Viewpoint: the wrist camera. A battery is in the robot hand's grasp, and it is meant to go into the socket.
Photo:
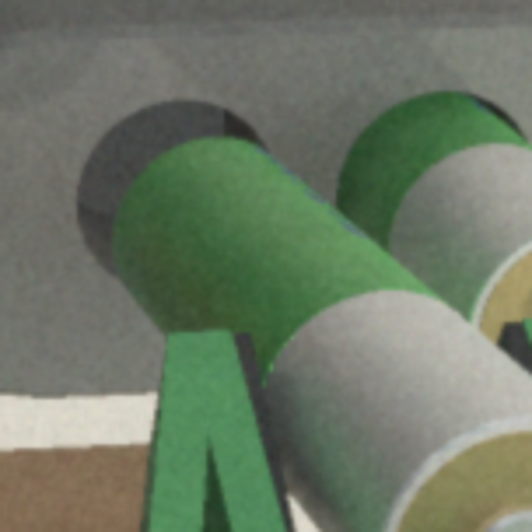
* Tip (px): (205, 231)
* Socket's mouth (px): (177, 199)
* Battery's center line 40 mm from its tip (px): (430, 463)
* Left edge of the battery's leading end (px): (111, 237)
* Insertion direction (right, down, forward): [-0.08, -0.40, 0.91]
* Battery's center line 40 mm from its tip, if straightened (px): (352, 461)
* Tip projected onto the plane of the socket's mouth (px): (175, 184)
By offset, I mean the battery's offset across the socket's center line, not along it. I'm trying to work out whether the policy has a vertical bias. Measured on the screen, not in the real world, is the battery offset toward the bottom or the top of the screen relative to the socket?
Top
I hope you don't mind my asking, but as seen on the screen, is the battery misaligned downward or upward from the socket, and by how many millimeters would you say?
Upward, 1.2 mm
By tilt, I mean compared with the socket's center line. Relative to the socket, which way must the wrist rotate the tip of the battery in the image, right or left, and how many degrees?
Right, 6 degrees
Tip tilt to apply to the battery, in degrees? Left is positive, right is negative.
-6°
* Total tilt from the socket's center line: 7°
